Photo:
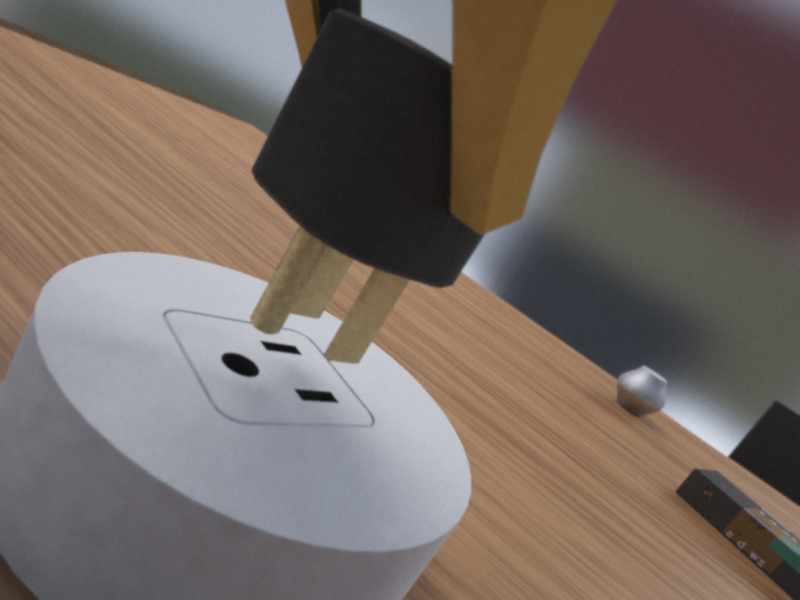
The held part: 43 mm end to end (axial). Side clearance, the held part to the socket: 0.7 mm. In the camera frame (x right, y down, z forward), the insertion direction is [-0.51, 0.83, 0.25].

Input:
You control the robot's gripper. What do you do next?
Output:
It's lined up and straight, so push it straight in.
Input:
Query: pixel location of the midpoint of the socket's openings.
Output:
(272, 368)
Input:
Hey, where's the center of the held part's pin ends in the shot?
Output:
(295, 332)
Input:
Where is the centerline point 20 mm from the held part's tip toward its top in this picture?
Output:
(358, 220)
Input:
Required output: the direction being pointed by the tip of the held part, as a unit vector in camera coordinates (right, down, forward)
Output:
[-0.51, 0.83, 0.25]
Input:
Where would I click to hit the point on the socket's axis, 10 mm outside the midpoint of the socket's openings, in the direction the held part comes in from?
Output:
(302, 315)
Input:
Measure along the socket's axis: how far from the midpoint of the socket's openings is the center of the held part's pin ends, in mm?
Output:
7.0 mm
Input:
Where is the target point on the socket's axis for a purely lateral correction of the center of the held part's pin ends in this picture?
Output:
(293, 331)
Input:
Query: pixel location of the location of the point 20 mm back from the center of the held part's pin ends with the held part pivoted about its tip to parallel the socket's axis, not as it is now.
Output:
(358, 220)
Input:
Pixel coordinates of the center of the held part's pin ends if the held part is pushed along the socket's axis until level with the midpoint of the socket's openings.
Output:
(274, 369)
